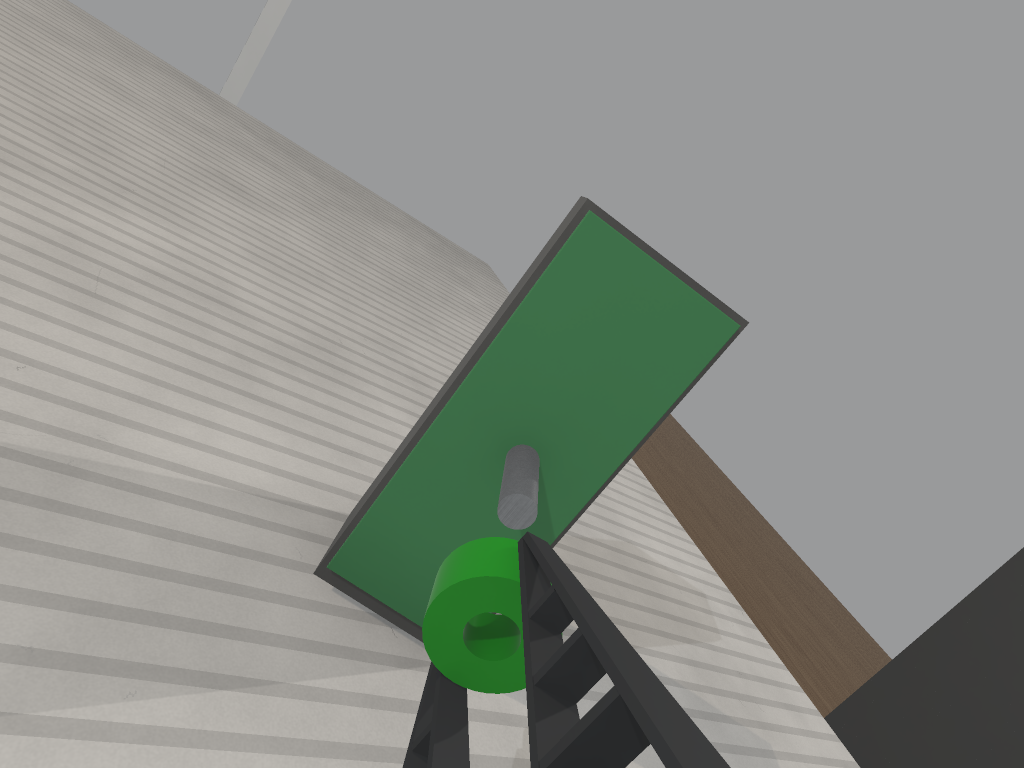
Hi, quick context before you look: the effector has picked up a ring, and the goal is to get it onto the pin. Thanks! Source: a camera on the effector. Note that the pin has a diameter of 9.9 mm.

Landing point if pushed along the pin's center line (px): (507, 520)
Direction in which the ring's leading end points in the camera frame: [0.06, -0.30, 0.95]
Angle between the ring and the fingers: 9 degrees
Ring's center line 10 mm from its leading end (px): (493, 624)
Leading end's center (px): (497, 592)

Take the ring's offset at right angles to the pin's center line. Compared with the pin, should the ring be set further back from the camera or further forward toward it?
Further forward
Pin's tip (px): (517, 511)
